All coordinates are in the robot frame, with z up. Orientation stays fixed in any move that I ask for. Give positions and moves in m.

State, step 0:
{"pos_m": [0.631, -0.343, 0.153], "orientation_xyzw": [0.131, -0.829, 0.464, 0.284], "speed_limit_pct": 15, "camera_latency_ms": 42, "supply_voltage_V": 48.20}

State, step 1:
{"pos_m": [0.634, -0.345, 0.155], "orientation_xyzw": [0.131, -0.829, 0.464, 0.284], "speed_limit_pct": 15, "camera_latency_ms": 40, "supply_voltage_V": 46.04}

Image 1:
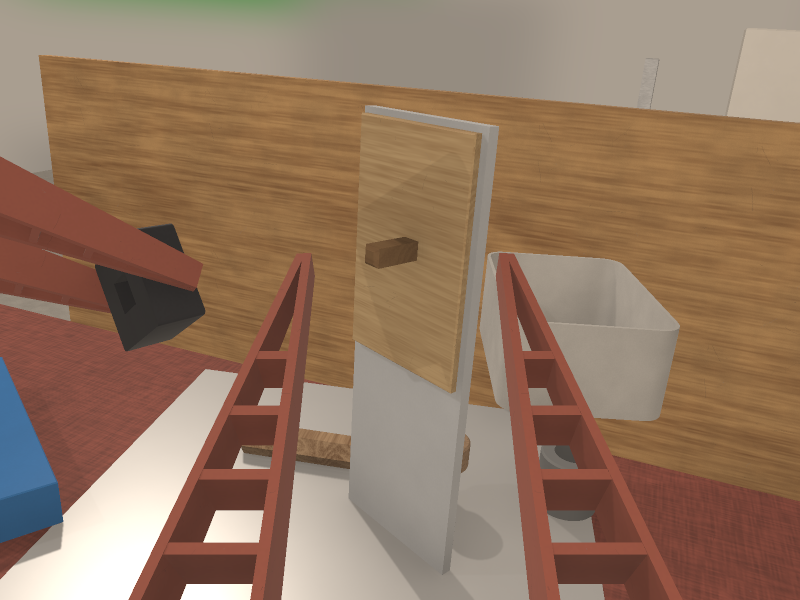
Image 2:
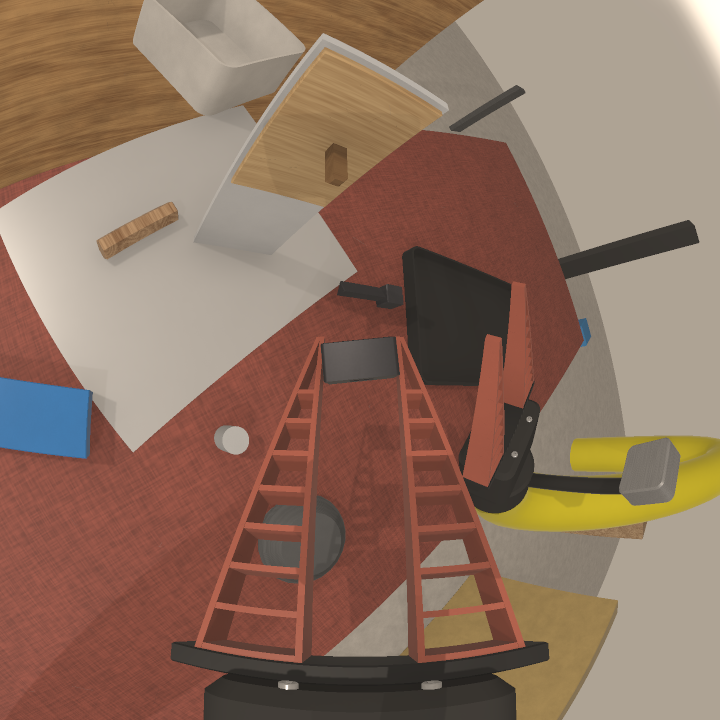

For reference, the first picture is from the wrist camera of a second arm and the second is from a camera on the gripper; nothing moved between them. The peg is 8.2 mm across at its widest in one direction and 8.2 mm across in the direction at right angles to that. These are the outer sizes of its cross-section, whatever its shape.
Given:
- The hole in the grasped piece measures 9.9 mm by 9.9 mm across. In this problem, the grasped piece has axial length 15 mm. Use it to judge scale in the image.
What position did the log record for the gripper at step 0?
[0.631, -0.343, 0.153]
